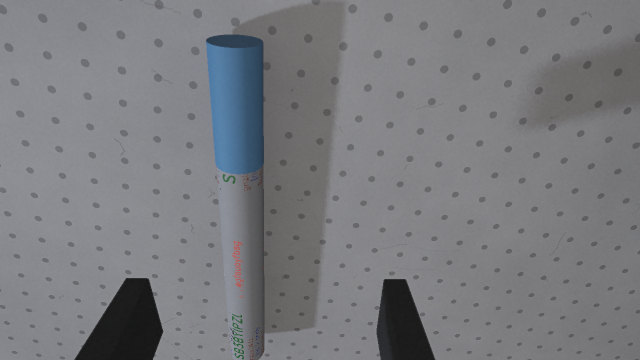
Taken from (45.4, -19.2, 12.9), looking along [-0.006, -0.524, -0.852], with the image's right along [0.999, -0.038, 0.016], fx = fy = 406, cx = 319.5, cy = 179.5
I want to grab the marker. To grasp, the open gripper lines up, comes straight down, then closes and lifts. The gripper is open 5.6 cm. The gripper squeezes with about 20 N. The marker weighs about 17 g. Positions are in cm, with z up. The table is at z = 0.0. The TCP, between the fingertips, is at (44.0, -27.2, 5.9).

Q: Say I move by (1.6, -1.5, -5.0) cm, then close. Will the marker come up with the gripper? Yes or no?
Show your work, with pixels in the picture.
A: Open fingertips: (253, 227) and (402, 228)
Their height above the table: 0.9 cm
Way in: a finger hits the marker at (240, 259).
Answer: No

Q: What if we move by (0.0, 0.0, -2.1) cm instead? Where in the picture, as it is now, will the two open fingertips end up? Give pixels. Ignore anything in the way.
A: (179, 250) and (369, 251)
